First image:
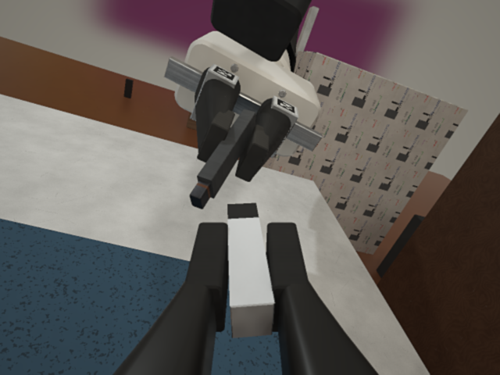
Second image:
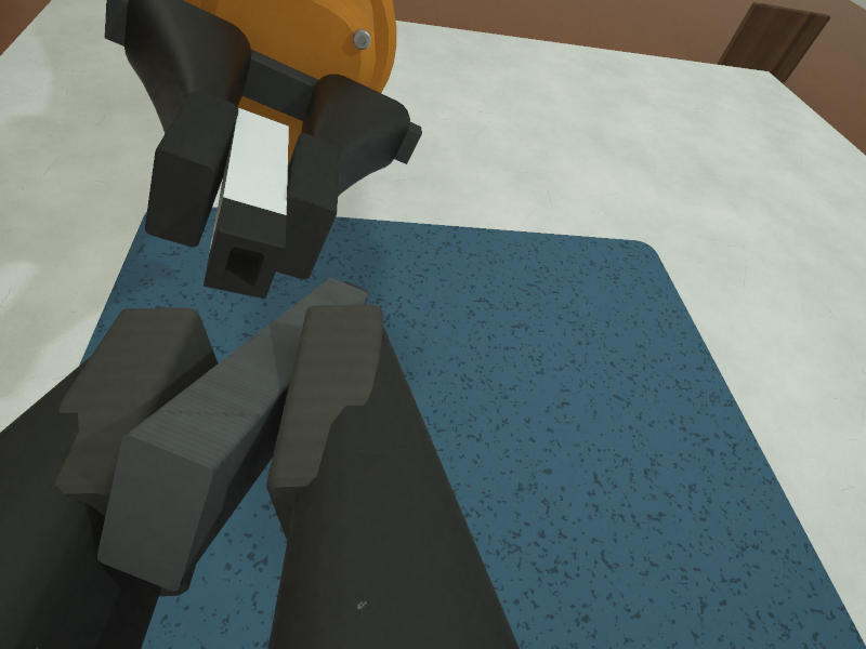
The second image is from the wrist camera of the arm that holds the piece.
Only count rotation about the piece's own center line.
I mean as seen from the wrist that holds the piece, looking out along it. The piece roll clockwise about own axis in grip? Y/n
yes
